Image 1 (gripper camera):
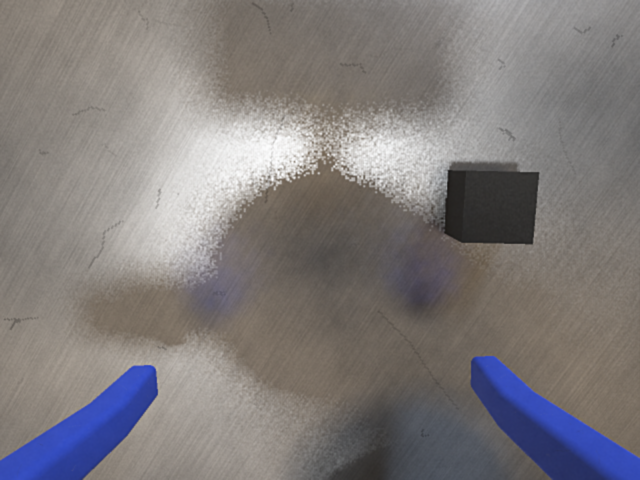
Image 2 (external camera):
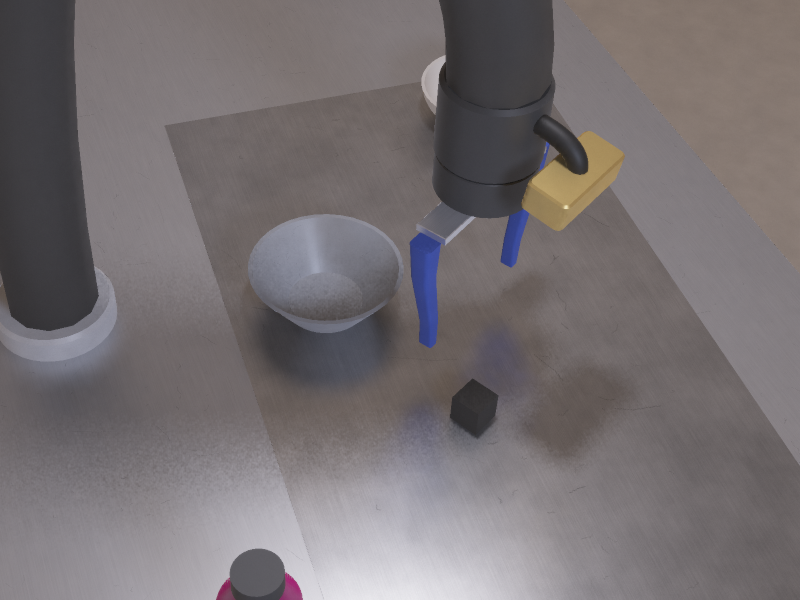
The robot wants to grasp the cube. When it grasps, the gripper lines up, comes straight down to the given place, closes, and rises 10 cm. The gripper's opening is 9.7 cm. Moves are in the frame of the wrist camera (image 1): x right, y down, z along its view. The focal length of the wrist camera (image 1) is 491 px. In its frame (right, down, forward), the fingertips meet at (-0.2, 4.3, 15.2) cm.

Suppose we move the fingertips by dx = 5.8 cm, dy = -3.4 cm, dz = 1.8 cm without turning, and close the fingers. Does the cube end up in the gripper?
No

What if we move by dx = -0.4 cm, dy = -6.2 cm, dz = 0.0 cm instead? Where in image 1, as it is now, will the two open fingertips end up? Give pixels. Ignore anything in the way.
(142, 183) and (456, 173)

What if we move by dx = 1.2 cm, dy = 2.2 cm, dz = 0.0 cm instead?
(195, 452) and (509, 444)
